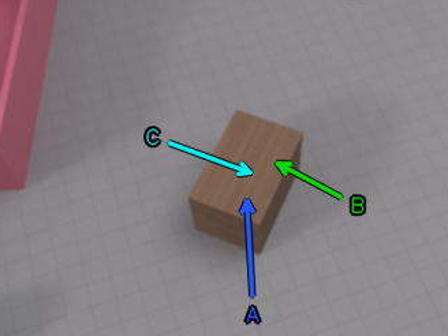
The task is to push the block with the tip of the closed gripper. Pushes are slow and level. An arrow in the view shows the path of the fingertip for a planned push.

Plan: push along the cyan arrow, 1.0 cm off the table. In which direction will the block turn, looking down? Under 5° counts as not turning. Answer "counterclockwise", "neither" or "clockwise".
clockwise
